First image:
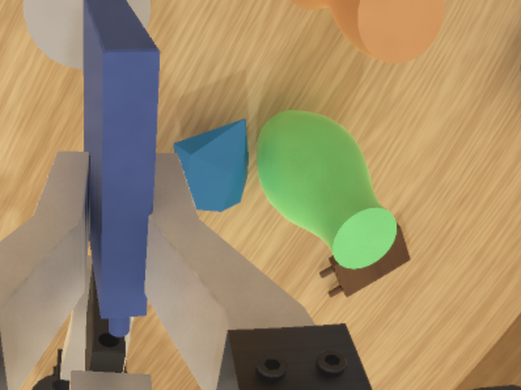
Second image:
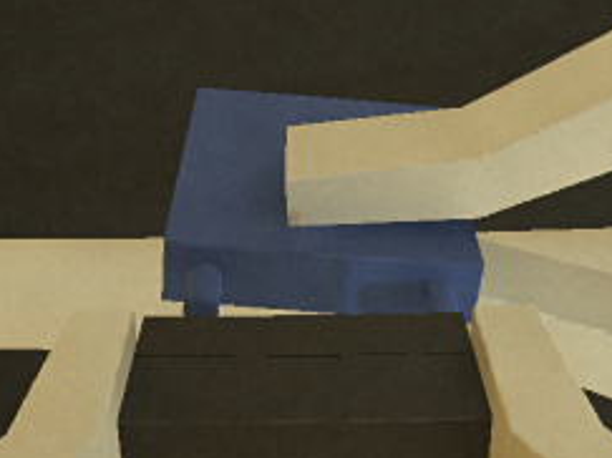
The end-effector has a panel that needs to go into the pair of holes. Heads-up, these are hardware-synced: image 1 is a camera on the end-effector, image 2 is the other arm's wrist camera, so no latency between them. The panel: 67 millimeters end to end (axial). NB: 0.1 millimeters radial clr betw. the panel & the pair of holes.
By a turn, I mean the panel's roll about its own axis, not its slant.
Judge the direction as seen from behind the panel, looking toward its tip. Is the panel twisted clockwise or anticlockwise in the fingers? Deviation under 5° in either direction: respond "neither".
anticlockwise
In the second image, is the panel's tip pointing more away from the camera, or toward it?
toward
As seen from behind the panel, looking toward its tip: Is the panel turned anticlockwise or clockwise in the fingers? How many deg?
anticlockwise, 8°
